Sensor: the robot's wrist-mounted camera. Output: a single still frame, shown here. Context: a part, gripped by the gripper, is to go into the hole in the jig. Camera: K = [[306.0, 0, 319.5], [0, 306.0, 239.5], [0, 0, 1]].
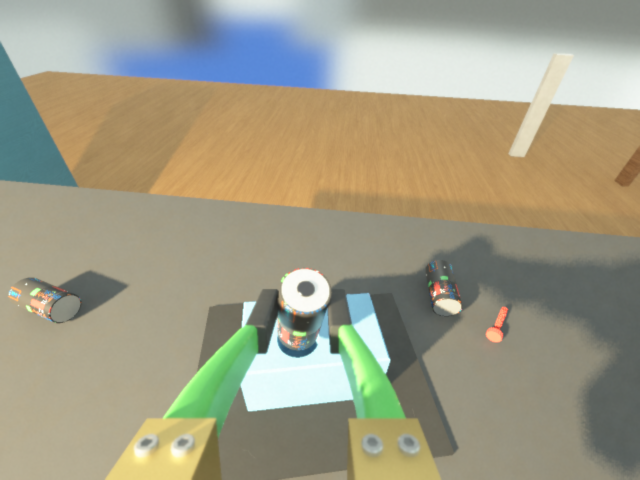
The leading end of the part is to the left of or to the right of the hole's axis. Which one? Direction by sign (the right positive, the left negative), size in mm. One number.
0.1

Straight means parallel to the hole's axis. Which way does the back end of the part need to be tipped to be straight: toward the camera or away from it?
The back end needs to be tipped away from the camera.

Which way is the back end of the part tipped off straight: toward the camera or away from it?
The back end is tipped toward the camera.

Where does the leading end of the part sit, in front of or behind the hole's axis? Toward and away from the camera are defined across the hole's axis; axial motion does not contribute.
In front

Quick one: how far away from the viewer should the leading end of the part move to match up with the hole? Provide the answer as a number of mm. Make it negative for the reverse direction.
2.4

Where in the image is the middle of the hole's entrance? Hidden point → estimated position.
[298, 338]

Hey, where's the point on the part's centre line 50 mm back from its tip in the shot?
[305, 289]

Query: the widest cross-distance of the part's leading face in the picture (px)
42 px

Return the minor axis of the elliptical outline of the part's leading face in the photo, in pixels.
40 px

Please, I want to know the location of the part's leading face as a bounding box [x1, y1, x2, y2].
[277, 310, 318, 350]

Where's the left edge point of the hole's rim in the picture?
[277, 339]

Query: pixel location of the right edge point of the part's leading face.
[318, 329]

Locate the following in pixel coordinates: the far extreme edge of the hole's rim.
[297, 320]

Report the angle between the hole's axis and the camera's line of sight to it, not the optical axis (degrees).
32.4 degrees

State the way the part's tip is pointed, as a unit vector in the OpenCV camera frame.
[-0.13, 0.62, 0.77]

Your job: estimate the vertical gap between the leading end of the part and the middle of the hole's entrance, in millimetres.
13.2 mm

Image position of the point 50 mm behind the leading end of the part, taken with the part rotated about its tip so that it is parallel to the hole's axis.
[296, 273]

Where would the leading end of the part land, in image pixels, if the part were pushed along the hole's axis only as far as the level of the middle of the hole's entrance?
[298, 341]
